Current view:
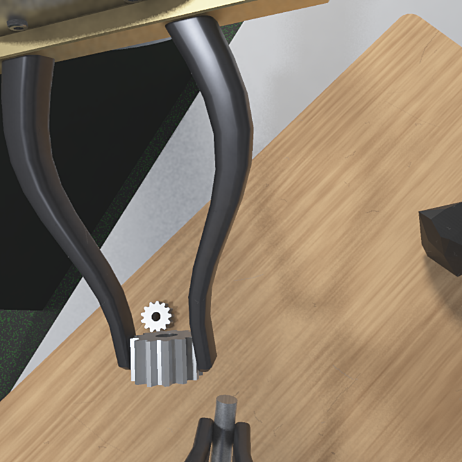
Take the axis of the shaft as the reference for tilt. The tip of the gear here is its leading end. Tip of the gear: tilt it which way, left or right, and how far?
8° to the left
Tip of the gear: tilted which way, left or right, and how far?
8° to the right
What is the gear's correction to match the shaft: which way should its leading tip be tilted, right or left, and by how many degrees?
Left, 8 degrees
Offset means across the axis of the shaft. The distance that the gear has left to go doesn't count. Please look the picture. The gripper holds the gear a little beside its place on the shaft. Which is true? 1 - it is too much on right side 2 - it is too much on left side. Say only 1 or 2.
2
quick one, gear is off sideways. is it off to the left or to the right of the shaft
to the left
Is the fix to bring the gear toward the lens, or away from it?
Toward the lens, 2 mm.
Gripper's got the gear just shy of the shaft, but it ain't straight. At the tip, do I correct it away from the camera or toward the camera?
Away
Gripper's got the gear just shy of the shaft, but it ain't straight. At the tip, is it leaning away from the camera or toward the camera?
Toward
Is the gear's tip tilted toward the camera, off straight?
Yes.
